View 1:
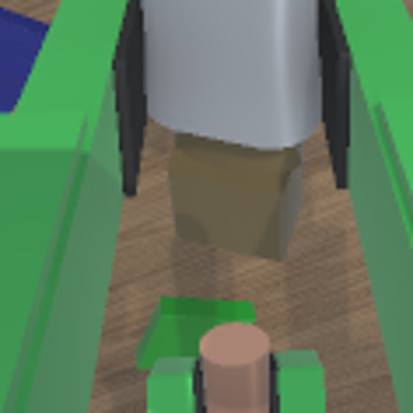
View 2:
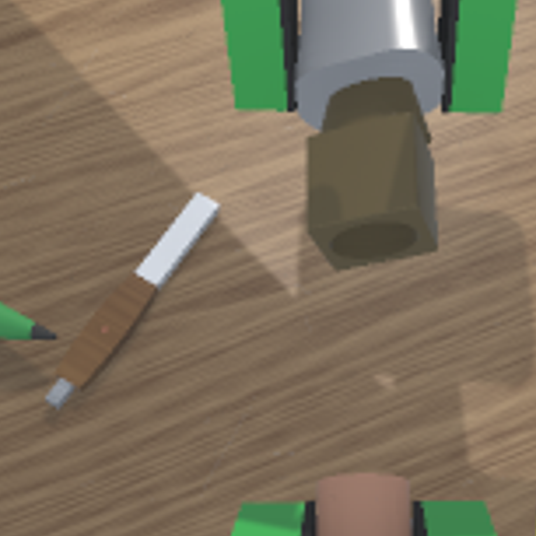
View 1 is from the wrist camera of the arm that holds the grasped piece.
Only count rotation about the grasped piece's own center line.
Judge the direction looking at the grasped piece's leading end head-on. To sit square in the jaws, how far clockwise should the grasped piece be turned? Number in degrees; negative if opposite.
19
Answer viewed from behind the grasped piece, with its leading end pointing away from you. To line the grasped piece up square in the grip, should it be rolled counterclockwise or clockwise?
Counterclockwise
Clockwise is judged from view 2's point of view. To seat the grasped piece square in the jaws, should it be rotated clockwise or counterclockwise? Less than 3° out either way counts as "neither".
Clockwise
